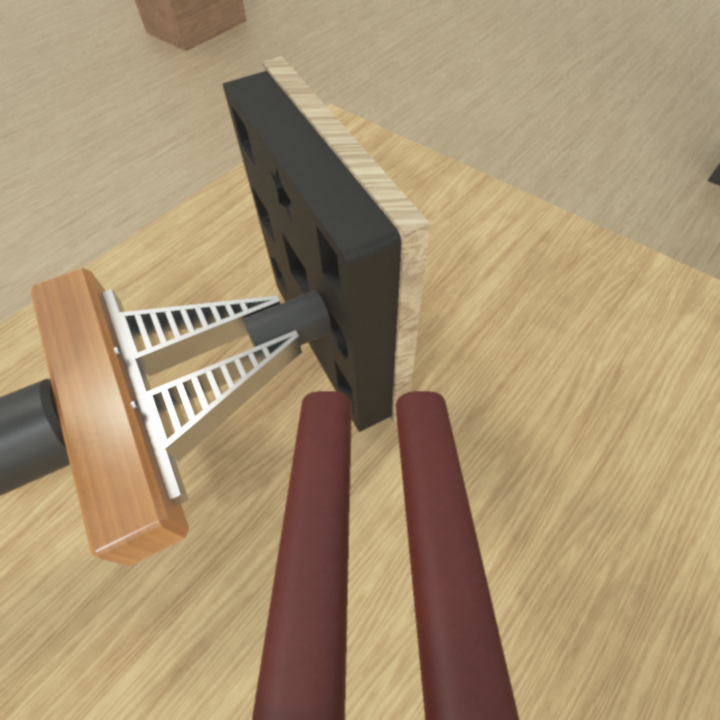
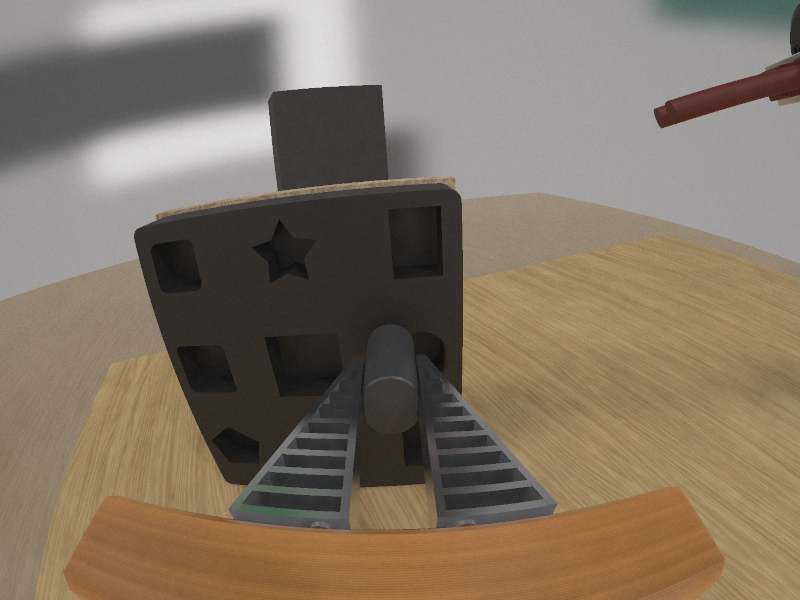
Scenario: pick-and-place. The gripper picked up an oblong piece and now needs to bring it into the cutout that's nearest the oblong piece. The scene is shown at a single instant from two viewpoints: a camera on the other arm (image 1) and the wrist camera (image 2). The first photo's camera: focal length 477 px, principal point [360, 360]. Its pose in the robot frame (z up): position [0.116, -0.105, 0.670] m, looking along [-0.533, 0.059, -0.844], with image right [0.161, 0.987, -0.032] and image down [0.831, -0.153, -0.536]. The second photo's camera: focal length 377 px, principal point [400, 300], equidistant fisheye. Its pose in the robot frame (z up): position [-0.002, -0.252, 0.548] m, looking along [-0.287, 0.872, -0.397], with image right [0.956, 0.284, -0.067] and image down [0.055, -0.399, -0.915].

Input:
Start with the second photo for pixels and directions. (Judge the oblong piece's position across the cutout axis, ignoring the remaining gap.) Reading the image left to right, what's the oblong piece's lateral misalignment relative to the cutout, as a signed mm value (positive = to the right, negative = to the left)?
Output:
-15.2 mm
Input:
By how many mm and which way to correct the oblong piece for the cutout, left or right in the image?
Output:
15.2 mm right
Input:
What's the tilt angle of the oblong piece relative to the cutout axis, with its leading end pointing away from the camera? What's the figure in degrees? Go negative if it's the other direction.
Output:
0
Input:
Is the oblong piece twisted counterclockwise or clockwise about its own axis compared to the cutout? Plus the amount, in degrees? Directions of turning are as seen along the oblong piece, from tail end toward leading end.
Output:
Clockwise, 4°
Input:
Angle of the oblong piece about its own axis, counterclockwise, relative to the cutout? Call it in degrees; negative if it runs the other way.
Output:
-4
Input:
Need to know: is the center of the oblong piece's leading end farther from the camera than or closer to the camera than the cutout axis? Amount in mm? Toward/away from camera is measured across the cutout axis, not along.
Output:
Closer, 7.9 mm
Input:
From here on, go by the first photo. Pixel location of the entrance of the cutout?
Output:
[338, 337]
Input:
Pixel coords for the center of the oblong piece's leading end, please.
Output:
[323, 311]
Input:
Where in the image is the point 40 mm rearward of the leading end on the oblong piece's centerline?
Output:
[258, 338]
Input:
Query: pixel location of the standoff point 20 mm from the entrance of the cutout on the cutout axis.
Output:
[306, 351]
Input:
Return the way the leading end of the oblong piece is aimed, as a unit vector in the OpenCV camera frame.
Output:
[0.89, -0.40, 0.23]
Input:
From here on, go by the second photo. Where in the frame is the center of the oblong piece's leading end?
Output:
[390, 350]
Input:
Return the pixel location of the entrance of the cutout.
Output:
[422, 359]
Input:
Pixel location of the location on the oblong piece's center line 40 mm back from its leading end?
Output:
[390, 402]
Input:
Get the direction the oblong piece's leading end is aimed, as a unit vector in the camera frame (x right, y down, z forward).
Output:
[-0.02, -0.39, 0.92]
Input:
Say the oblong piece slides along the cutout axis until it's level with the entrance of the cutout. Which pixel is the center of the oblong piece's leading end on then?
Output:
[390, 349]
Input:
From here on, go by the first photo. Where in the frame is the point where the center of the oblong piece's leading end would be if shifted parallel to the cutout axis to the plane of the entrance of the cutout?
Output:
[325, 310]
